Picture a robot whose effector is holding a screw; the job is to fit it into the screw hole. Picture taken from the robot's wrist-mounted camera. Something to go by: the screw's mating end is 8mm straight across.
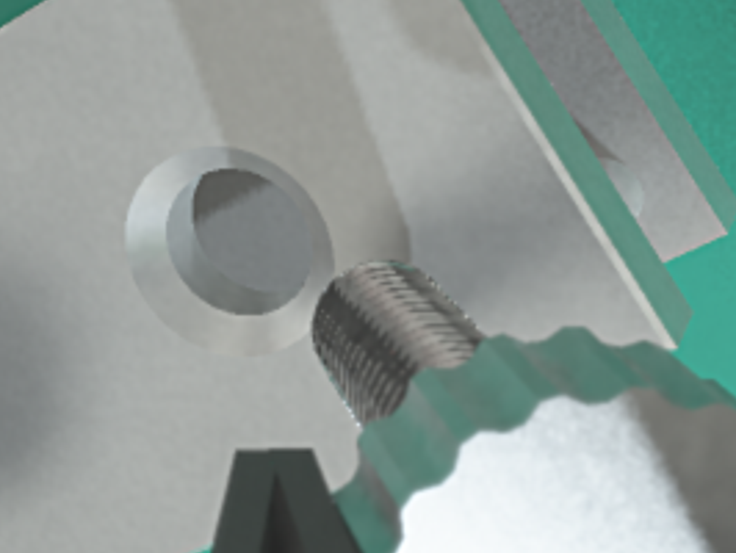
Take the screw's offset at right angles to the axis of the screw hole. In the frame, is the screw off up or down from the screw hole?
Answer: down

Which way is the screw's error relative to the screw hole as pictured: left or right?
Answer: Right

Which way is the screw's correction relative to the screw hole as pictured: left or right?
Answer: Left

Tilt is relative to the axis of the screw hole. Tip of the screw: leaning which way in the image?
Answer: Left
